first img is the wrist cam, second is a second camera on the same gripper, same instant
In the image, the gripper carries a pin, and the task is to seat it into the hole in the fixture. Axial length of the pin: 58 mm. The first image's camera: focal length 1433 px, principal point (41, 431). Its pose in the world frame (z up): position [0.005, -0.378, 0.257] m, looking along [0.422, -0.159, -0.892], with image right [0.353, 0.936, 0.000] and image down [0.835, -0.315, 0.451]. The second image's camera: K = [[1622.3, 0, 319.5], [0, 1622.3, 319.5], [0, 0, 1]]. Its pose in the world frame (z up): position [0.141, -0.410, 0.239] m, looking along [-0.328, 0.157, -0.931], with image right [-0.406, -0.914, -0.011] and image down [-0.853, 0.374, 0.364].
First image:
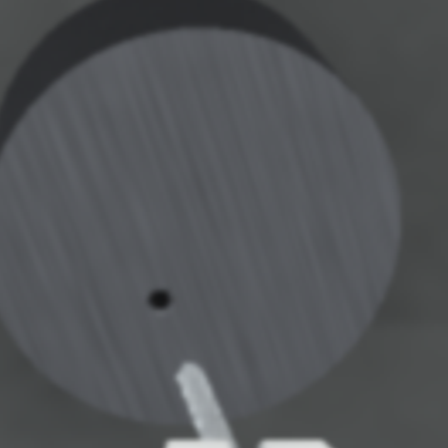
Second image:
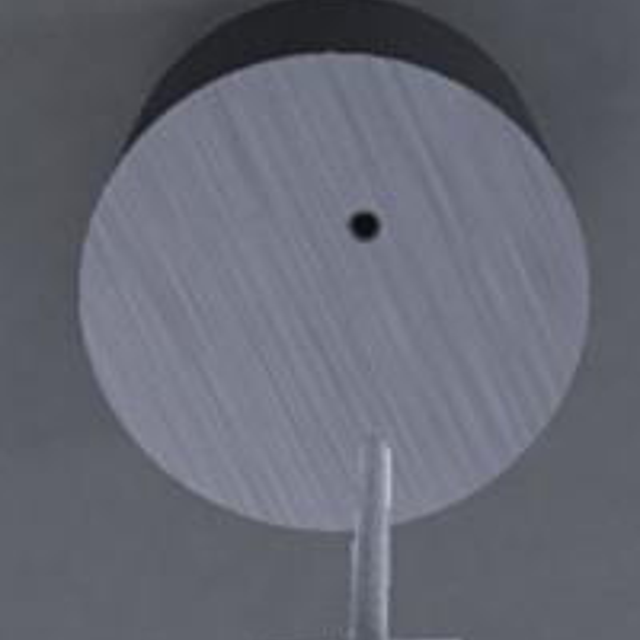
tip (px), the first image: (185, 364)
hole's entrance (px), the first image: (160, 301)
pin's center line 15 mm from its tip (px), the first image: (203, 407)
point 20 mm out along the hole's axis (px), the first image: (171, 355)
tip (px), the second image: (375, 430)
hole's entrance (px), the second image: (364, 226)
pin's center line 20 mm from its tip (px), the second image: (371, 548)
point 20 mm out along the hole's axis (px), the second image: (366, 284)
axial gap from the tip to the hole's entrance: 40.2 mm
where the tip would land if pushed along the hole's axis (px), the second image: (368, 287)
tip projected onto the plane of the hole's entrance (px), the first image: (161, 253)
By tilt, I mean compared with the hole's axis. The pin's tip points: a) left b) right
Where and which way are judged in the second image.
b
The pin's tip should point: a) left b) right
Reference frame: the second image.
a
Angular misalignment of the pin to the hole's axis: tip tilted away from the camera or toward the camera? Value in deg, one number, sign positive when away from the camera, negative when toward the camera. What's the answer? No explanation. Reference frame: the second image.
-5
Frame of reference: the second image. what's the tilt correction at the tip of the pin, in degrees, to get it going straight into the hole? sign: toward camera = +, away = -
-5°
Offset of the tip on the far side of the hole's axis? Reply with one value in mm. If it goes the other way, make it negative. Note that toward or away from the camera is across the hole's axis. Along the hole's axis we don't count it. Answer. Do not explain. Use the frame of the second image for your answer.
7.6
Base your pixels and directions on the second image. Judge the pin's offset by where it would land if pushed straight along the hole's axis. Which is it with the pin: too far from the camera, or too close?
Too far from the camera, 7.6 mm.
